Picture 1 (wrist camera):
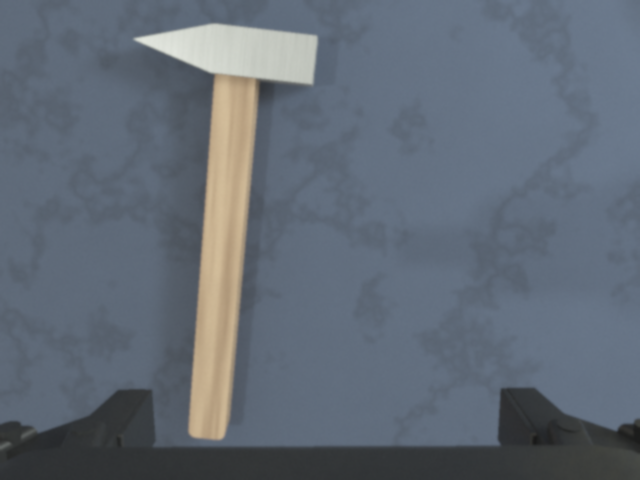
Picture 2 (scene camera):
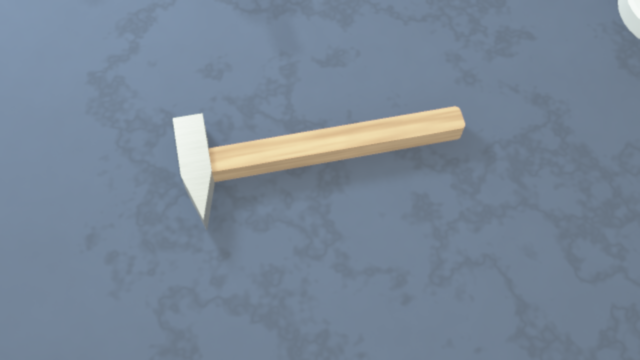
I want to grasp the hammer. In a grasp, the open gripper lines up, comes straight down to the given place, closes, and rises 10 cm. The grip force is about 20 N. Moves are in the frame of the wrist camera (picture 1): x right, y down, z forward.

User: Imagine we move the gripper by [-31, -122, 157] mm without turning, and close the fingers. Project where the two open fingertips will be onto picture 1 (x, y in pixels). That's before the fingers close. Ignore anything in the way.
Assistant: [181, 83] and [341, 81]

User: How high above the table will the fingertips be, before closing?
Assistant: 3 mm

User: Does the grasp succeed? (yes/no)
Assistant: yes

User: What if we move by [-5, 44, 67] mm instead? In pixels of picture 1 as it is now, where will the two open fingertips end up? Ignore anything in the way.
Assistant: [196, 479] and [426, 479]
